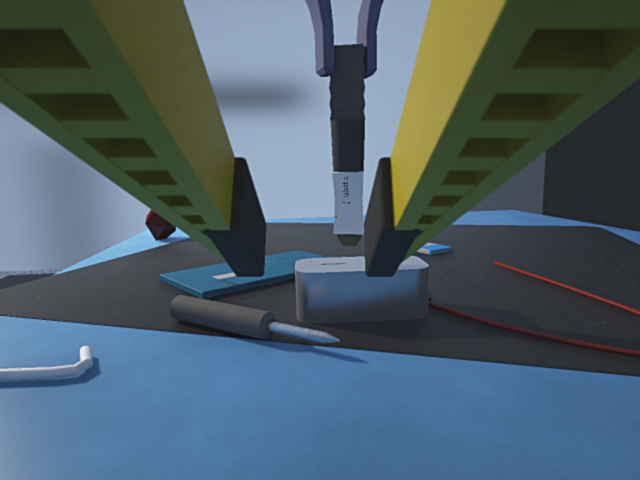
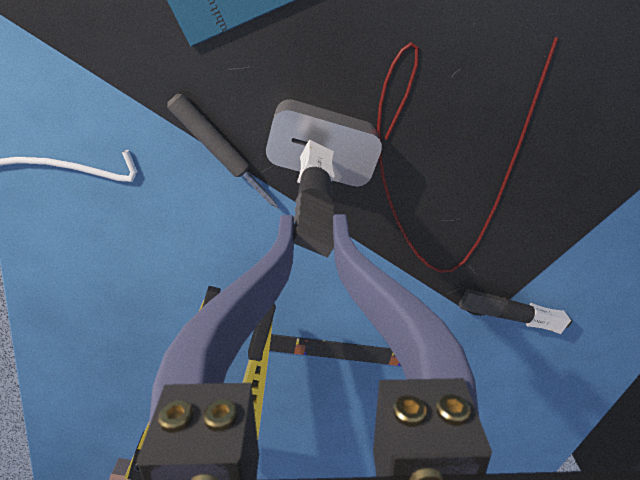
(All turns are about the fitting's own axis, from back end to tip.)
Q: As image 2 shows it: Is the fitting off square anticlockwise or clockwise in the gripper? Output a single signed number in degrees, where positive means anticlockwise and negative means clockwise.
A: -27
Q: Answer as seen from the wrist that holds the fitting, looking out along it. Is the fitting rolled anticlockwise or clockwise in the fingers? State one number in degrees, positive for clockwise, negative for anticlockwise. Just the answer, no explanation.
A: 27
